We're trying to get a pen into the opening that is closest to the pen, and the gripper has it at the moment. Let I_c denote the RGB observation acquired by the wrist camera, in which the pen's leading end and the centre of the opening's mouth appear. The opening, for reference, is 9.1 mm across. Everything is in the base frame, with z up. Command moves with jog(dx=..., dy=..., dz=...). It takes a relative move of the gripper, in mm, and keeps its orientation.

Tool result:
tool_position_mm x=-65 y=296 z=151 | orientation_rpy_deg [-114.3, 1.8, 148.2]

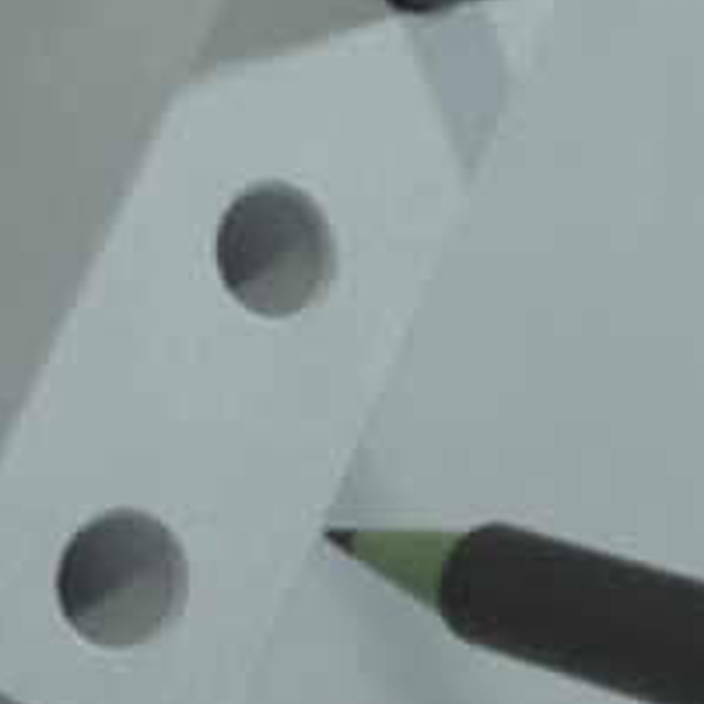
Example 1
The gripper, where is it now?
x=-65 y=296 z=151

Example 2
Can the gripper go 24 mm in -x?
jog(dx=-24, dy=0, dz=0)

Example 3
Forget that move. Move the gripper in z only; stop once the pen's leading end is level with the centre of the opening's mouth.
jog(dx=0, dy=0, dz=-14)
